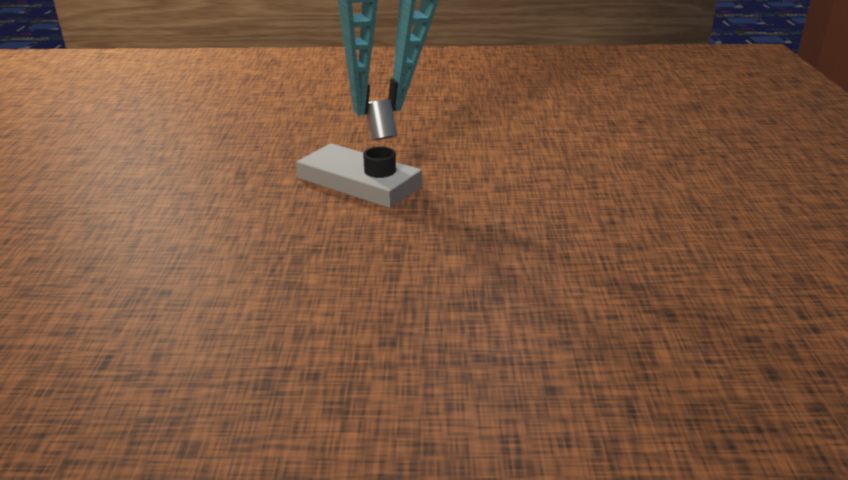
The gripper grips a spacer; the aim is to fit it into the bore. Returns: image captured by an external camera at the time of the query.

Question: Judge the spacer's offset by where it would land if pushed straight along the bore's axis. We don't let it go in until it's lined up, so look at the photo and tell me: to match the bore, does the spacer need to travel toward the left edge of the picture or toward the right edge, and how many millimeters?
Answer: Toward the left edge, 3 mm
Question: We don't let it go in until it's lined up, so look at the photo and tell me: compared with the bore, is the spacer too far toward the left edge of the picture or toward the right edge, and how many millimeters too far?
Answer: Toward the right edge, 3 mm
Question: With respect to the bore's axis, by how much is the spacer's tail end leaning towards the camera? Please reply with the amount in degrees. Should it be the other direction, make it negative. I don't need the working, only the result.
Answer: -29
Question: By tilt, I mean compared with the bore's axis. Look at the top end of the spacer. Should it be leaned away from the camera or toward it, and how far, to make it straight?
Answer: Toward the camera, 29 degrees
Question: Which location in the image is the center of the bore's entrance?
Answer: (379, 152)
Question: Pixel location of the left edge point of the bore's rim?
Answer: (365, 153)
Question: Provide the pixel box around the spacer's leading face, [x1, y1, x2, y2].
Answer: [370, 135, 397, 140]
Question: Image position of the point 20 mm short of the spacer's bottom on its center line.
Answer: (378, 104)
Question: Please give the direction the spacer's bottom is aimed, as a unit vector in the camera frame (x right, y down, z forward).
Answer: [0.18, 0.98, 0.05]
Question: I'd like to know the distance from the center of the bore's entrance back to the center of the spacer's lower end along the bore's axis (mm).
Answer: 9 mm
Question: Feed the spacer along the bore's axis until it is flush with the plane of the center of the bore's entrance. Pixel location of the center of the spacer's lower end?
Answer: (384, 152)
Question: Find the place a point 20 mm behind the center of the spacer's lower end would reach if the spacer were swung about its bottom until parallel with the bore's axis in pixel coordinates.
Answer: (382, 106)
